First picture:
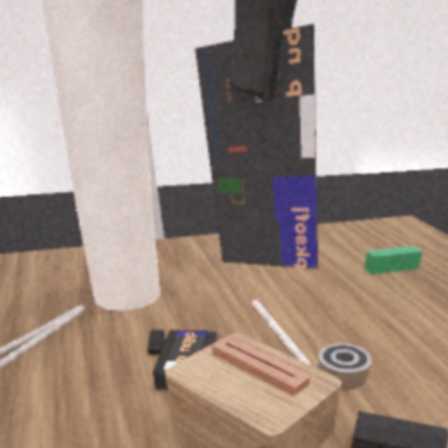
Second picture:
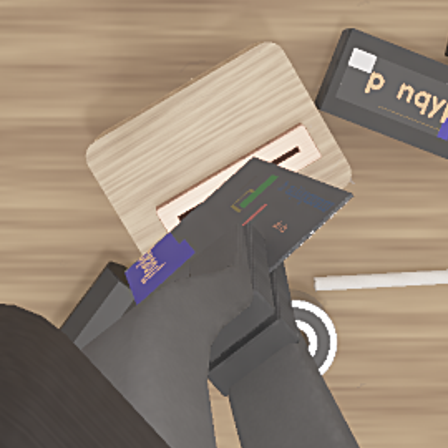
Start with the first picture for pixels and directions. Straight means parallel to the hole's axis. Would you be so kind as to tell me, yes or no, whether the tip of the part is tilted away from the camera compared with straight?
No

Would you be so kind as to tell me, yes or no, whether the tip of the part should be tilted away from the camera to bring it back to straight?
Yes

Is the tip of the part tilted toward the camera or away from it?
toward

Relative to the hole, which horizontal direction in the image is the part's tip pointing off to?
Right

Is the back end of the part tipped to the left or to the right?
left

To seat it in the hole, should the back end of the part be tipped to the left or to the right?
right

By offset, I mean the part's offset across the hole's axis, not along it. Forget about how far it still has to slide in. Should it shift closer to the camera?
No

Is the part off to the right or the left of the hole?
It's off to the right.

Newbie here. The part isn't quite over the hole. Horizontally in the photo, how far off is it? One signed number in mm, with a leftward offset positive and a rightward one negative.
-4 mm

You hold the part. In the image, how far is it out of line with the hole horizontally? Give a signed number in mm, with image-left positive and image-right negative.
-4 mm
